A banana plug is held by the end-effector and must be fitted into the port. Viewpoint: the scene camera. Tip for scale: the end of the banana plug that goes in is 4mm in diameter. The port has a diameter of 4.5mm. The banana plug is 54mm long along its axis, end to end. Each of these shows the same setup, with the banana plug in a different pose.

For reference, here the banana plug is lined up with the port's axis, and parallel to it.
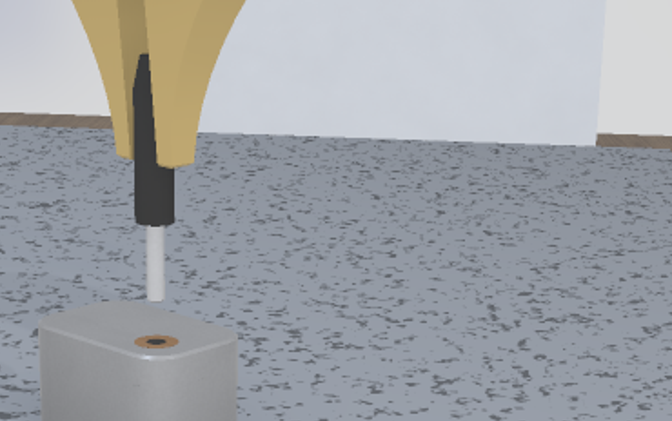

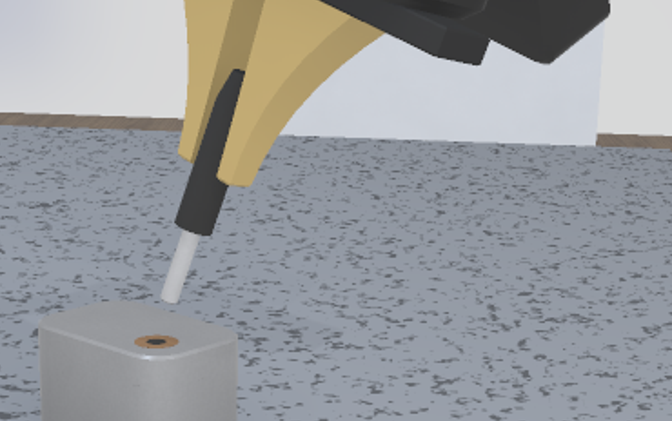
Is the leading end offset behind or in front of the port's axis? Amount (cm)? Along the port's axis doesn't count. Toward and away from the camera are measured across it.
Behind, 0.26 cm
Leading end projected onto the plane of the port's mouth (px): (168,338)
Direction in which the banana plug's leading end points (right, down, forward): [-0.35, 0.89, 0.30]

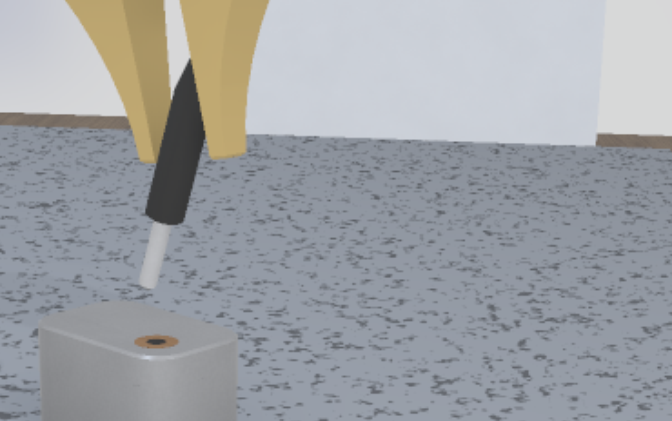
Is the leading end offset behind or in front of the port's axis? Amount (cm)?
Behind, 0.19 cm
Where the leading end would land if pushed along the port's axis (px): (147,339)
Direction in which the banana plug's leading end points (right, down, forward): [-0.29, 0.83, 0.49]

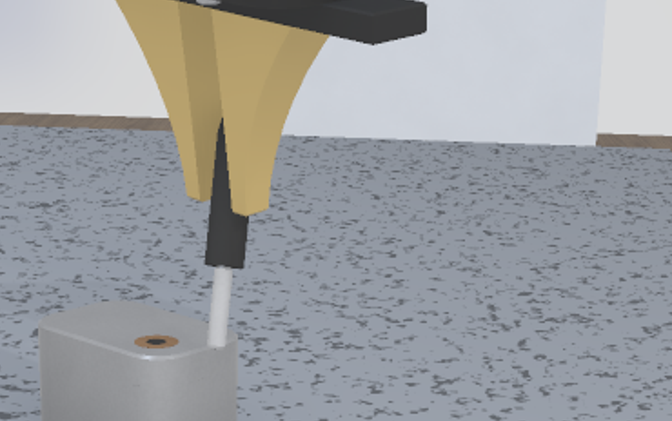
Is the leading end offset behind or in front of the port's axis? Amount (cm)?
In front, 1.10 cm
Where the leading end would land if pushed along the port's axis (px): (215,356)
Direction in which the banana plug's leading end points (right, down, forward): [-0.10, 1.00, 0.00]
